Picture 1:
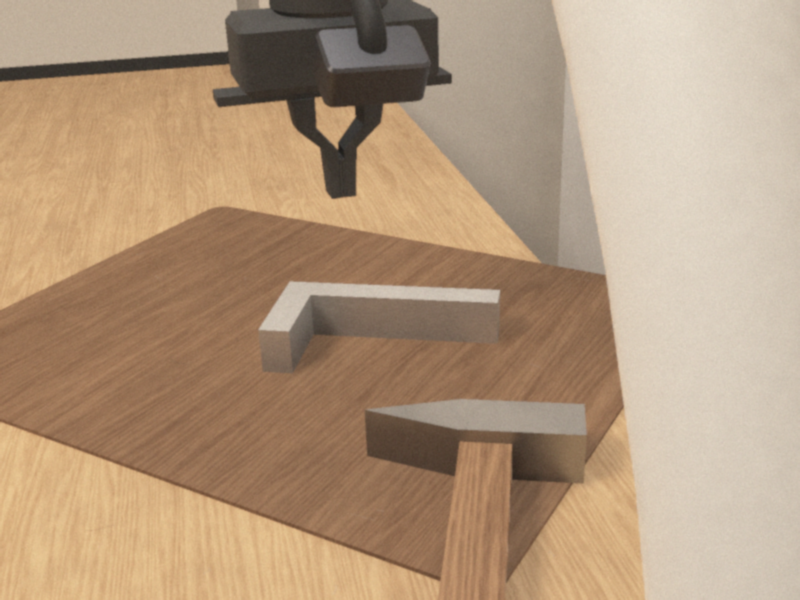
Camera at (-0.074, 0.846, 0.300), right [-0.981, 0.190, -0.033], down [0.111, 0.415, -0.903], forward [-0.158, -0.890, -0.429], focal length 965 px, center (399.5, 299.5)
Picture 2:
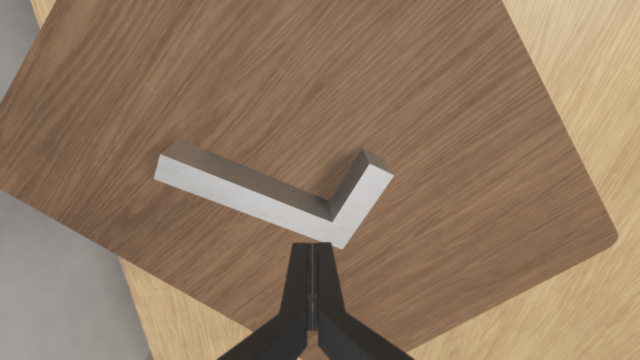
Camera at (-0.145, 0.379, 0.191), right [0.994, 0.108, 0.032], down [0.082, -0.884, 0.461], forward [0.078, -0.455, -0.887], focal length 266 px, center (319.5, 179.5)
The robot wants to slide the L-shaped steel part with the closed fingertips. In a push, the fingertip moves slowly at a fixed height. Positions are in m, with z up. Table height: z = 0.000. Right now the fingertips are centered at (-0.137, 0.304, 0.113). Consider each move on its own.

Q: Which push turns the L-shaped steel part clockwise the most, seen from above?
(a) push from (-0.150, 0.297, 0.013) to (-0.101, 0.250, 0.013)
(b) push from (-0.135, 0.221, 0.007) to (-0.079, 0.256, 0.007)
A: (a)

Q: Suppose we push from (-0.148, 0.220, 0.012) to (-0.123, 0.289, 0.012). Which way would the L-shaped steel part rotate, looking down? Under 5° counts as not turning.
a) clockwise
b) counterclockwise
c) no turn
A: b

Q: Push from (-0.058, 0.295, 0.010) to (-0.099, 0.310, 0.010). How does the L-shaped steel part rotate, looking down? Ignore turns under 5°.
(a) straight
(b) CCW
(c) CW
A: b

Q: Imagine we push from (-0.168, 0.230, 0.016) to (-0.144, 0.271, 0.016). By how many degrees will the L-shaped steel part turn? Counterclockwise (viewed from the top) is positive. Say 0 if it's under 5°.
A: 18
